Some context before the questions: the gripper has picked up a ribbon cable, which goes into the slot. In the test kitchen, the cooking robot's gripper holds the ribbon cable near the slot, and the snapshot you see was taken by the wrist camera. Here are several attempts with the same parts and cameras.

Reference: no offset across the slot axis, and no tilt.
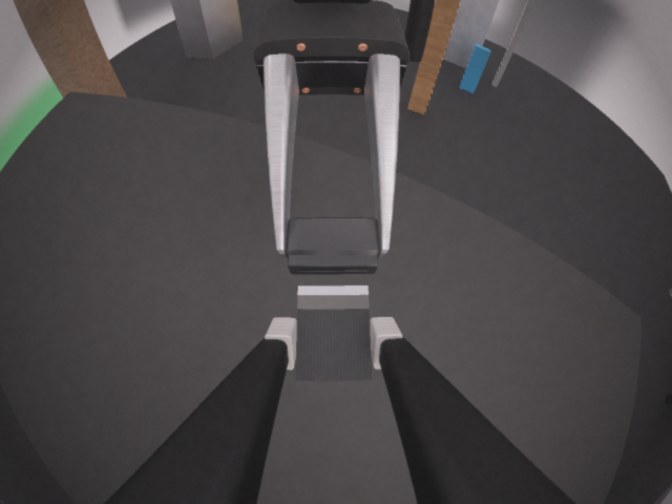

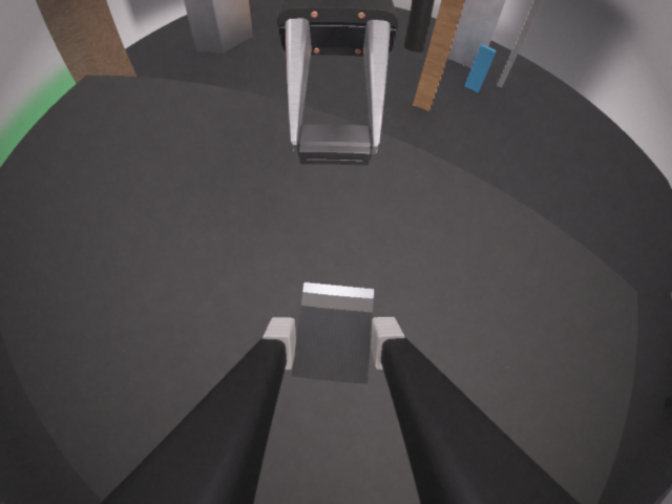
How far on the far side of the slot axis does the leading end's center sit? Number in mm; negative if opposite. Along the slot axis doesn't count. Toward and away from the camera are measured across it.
5
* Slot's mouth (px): (334, 158)
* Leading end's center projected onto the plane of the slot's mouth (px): (340, 165)

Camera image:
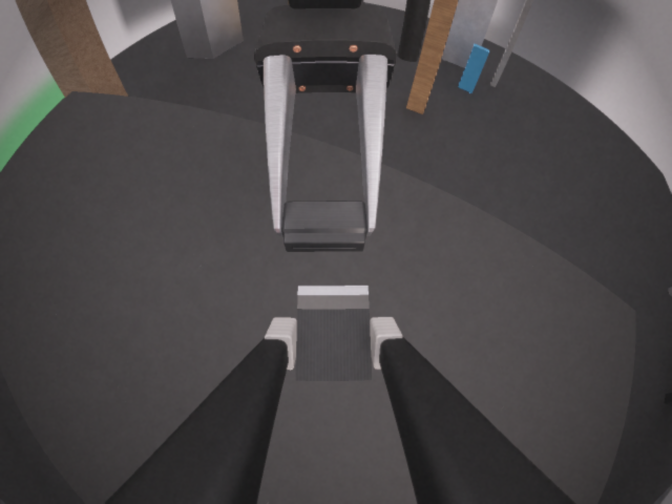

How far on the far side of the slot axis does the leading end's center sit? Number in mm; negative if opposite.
-7
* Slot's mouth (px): (324, 247)
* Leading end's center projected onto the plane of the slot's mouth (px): (332, 240)
